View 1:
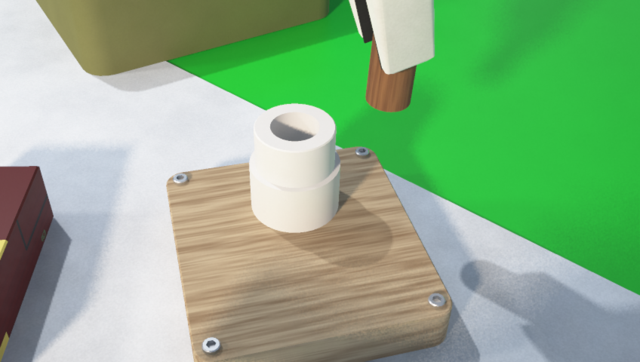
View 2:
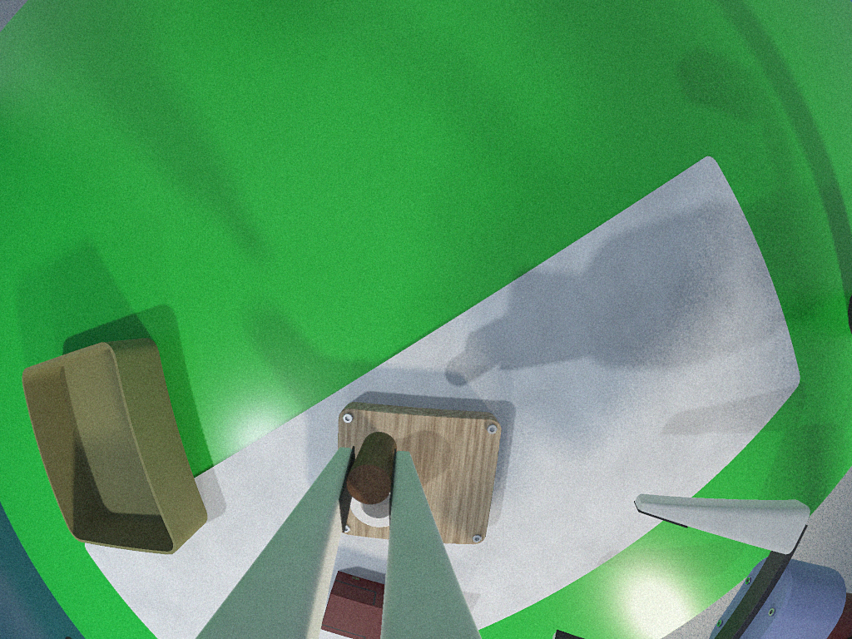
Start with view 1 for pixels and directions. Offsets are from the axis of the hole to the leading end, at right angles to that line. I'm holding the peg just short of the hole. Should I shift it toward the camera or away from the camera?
I should shift it toward the camera.
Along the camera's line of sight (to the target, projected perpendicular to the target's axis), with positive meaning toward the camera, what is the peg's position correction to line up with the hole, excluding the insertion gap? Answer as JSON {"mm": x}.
{"mm": 9}
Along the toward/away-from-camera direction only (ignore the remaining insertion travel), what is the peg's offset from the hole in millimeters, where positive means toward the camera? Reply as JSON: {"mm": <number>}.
{"mm": -9}
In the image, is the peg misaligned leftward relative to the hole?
No
